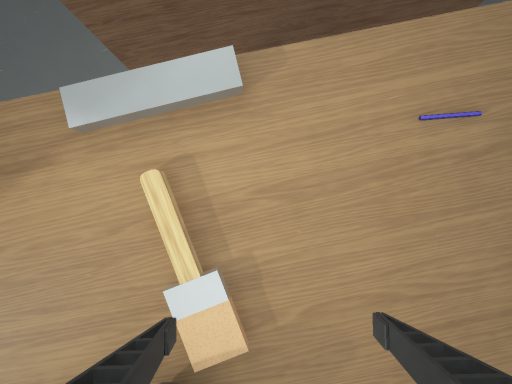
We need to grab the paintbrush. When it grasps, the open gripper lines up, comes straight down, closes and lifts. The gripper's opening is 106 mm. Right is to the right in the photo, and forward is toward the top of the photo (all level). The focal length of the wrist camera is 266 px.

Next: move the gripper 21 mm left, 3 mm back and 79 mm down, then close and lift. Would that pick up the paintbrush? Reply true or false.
false

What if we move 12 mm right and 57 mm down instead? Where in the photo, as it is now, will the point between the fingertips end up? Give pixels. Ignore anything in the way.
(285, 289)

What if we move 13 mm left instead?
(251, 326)

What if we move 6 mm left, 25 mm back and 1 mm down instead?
(264, 372)

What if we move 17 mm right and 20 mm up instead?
(315, 347)

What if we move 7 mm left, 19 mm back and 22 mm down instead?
(260, 339)

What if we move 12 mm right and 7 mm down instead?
(295, 319)

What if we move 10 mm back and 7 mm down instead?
(273, 338)
